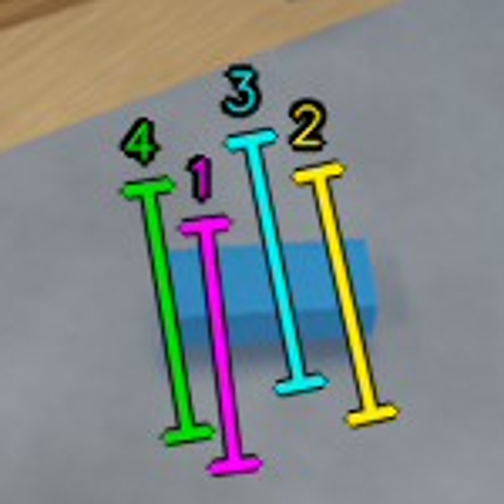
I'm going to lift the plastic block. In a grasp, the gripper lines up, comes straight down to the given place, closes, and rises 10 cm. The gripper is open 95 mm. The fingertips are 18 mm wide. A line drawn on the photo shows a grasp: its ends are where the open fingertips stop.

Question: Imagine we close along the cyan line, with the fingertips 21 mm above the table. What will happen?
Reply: The fingers miss it, and close on air.
